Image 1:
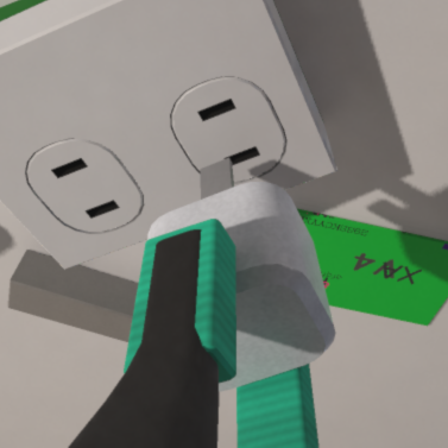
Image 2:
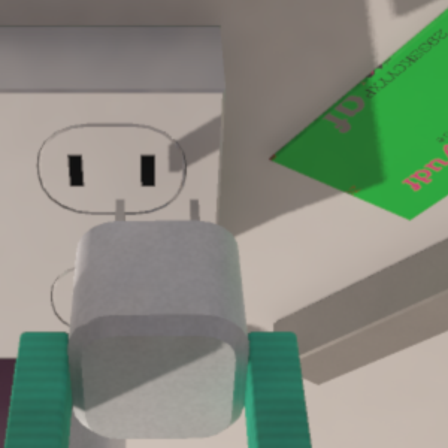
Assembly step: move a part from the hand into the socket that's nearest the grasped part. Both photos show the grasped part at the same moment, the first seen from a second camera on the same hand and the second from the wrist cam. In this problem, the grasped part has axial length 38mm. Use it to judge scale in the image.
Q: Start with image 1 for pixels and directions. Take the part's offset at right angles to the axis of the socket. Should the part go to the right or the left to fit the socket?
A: It should go to the right.

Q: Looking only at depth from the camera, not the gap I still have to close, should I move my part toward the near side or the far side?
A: Toward the near side.

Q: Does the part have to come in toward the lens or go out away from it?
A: in

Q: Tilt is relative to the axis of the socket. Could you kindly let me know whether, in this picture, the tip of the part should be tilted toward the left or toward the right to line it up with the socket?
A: The tip should be tilted toward the right.

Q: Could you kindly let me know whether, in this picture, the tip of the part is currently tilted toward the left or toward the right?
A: The tip is tilted toward the left.
